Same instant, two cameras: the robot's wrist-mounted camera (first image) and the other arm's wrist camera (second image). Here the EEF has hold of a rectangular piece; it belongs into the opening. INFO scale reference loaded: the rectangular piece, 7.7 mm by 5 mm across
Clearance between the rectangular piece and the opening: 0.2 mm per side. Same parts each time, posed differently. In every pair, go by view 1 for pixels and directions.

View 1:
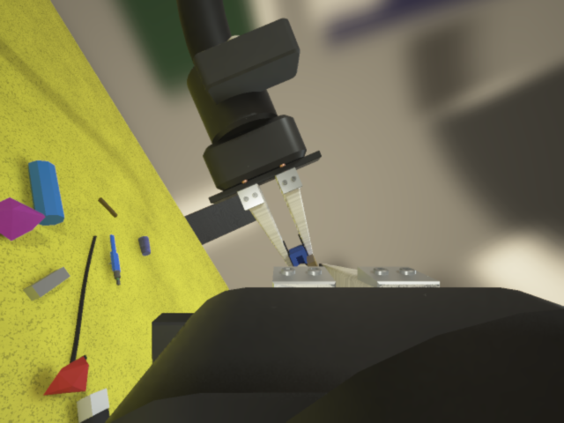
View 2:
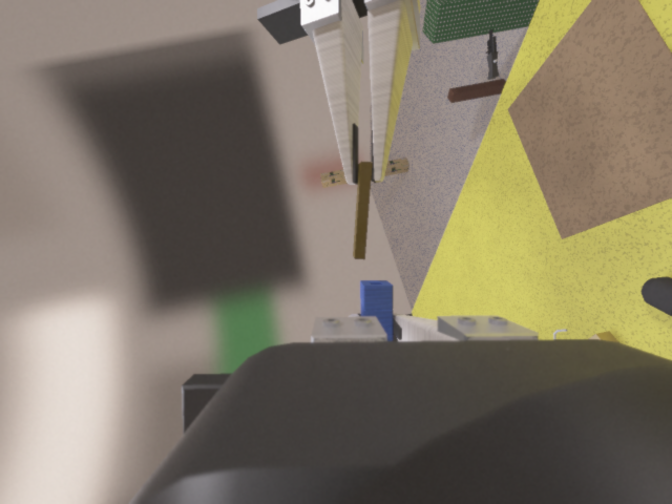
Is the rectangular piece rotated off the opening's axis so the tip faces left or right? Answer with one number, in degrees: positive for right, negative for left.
6
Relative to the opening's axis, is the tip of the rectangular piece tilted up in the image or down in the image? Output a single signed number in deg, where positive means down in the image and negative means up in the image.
5
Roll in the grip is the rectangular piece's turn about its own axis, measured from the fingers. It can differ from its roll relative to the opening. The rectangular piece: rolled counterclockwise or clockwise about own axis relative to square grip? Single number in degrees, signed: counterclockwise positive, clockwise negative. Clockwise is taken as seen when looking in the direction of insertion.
25
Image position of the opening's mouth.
[300, 261]

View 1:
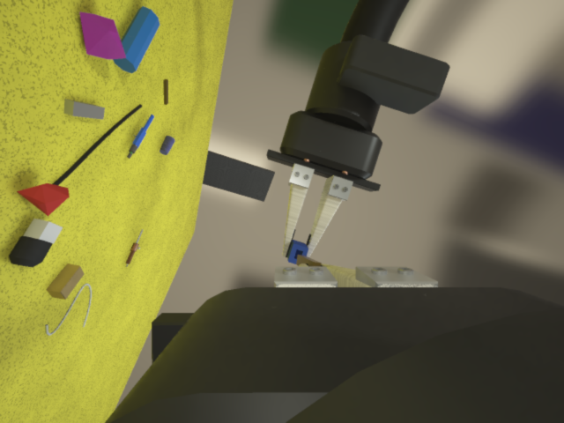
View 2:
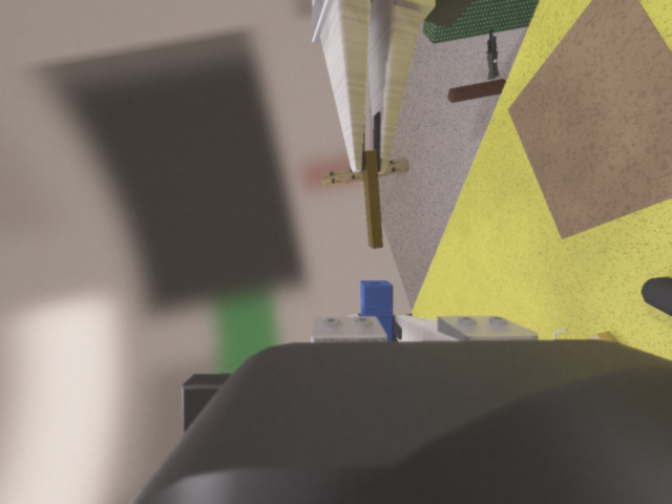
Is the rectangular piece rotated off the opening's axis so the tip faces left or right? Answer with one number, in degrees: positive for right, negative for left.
-7
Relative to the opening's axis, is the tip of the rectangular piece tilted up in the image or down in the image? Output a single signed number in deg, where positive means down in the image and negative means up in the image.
6
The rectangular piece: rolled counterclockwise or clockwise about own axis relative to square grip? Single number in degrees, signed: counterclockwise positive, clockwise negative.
-9
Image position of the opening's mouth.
[298, 255]

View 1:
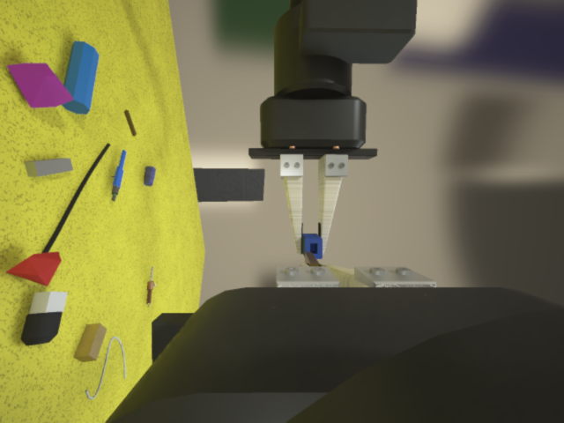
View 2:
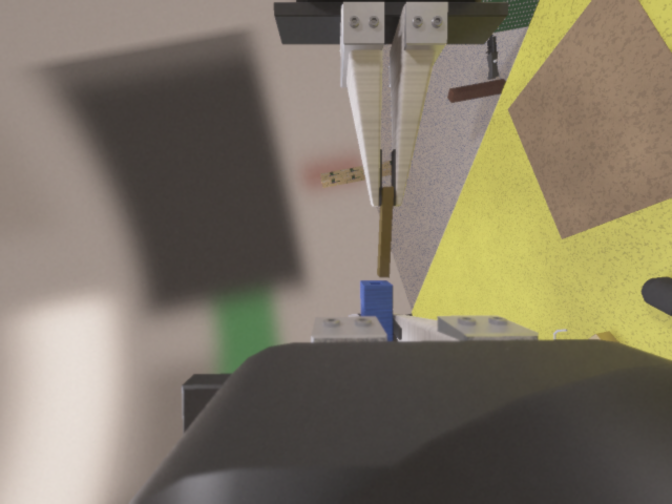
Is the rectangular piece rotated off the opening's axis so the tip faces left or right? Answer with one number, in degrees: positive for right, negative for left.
2
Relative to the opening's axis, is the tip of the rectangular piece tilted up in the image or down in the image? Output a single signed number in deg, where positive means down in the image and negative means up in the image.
4
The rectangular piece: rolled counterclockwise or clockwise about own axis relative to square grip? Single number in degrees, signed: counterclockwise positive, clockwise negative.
0
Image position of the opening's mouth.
[313, 248]

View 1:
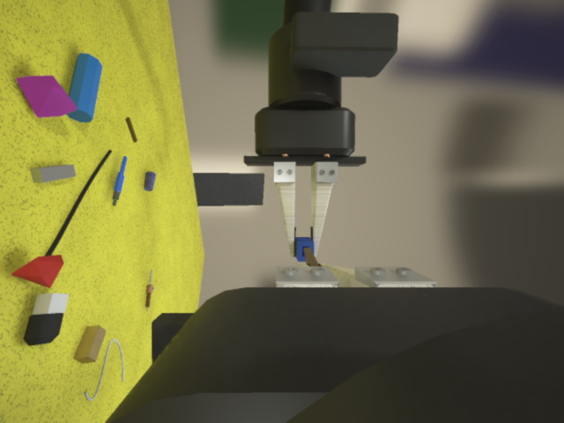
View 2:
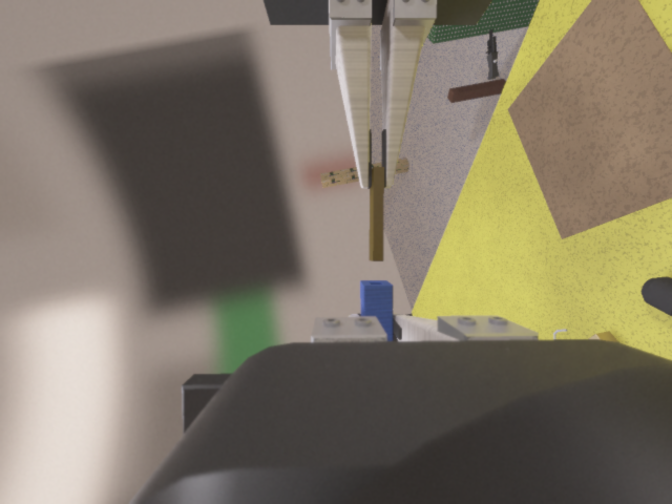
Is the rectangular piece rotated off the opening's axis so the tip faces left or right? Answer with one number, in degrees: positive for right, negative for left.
1
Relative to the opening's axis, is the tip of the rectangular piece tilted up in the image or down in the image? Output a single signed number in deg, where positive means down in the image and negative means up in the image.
-3
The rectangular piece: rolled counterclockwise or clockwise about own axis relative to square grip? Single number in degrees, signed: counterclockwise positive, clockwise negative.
6
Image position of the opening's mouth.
[305, 251]

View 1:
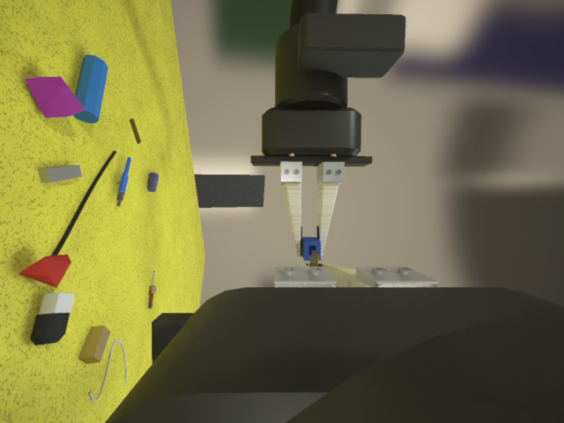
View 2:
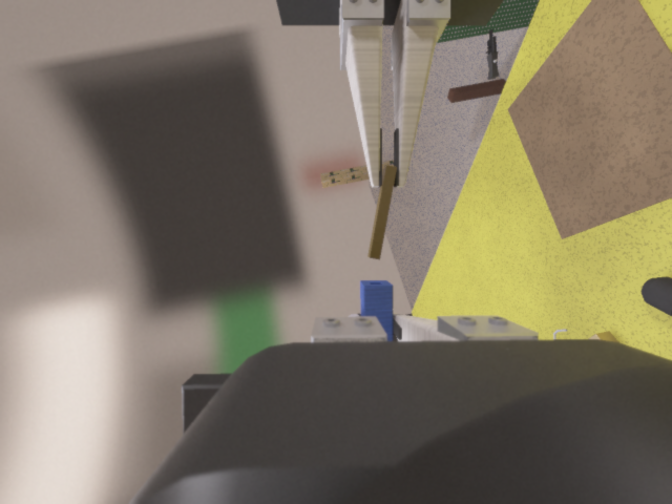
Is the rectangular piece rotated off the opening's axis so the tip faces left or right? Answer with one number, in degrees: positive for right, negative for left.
10
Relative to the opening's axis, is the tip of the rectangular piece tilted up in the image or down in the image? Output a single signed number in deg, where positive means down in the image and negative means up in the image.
0
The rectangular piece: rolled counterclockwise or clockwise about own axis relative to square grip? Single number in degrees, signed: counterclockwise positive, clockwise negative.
0
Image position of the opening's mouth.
[312, 250]

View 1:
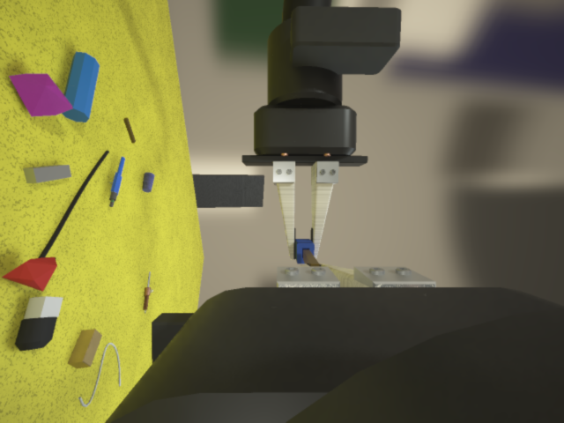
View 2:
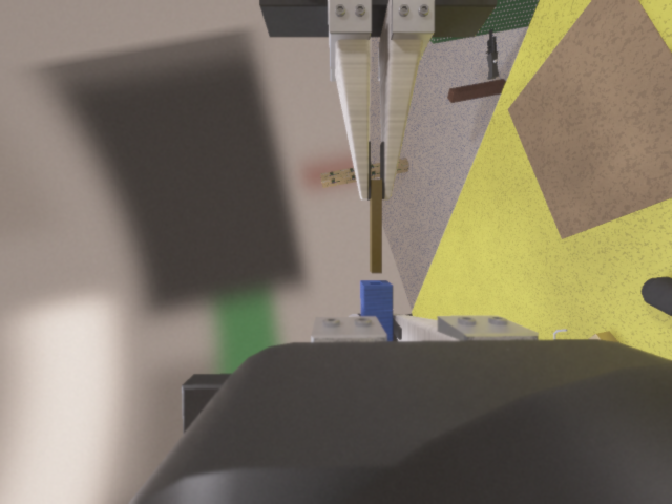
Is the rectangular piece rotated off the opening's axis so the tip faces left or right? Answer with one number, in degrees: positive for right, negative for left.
0
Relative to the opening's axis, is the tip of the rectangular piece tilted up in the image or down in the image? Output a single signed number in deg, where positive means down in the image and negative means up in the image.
0
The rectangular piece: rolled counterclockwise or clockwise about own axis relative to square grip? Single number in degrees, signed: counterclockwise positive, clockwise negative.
0
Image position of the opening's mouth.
[305, 253]
